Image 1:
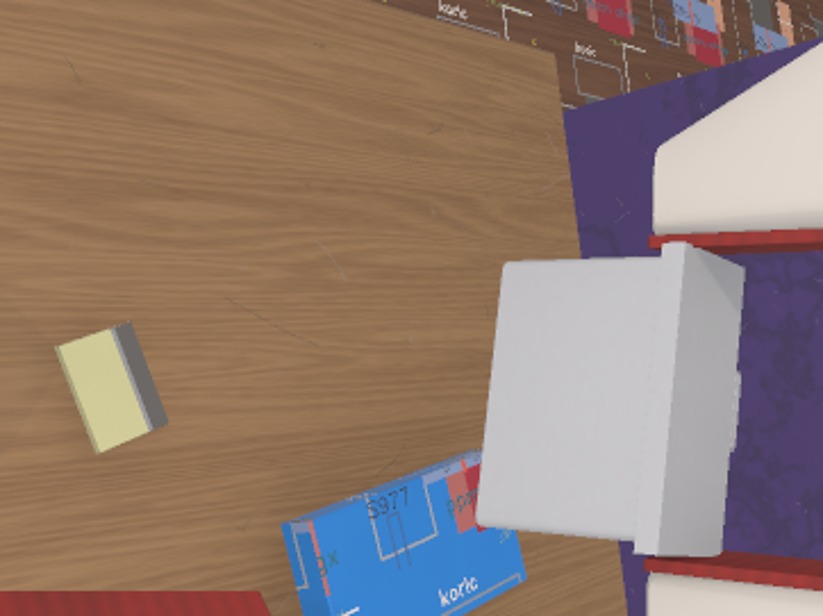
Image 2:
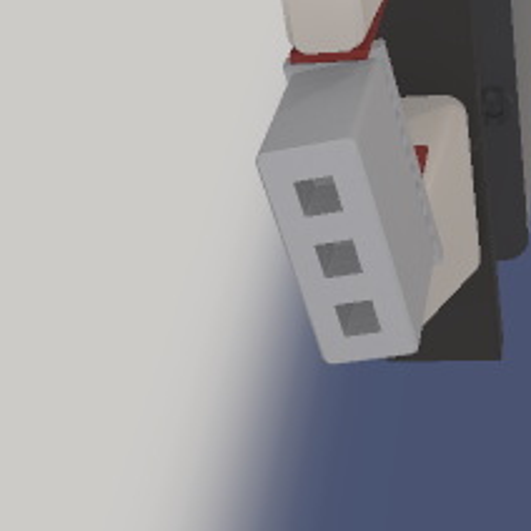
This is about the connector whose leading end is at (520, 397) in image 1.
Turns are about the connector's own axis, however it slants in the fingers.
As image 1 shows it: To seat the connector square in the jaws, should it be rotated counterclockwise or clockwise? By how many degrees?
8 deg counterclockwise

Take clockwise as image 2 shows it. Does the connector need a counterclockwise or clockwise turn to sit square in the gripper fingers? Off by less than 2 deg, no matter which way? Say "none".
Clockwise

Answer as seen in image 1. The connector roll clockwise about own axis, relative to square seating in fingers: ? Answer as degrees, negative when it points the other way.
+8
